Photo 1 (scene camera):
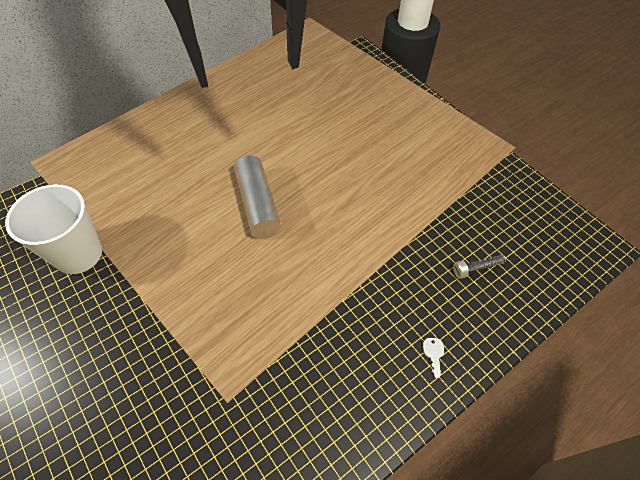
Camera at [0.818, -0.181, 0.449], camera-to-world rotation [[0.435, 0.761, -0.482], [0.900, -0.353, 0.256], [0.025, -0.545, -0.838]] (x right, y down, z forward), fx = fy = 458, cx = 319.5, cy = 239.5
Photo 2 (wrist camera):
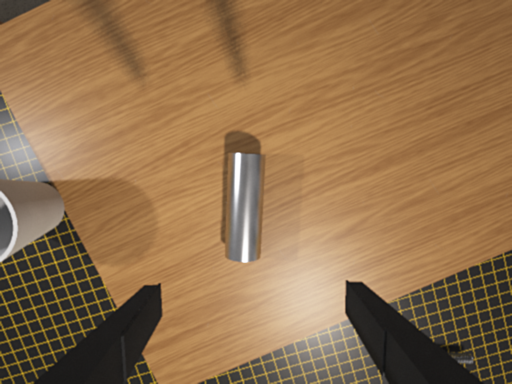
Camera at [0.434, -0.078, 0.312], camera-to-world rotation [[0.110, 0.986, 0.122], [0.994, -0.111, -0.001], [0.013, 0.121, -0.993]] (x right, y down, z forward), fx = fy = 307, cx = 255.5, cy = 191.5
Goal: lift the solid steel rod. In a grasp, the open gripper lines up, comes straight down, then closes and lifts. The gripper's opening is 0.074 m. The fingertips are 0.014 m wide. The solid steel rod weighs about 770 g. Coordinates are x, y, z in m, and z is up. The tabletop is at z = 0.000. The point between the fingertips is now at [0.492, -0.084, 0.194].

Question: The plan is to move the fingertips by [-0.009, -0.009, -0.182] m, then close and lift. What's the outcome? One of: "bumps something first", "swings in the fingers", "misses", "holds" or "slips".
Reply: holds

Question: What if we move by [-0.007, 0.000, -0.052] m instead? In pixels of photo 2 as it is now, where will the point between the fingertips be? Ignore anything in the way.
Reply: [252, 243]

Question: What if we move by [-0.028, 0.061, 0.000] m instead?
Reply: [399, 214]

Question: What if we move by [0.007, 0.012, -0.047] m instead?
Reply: [276, 268]

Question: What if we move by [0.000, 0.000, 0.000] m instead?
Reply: [253, 297]

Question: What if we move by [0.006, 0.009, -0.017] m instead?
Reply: [274, 290]

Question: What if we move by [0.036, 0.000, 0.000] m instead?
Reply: [263, 379]

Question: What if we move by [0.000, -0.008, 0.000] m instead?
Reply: [232, 300]
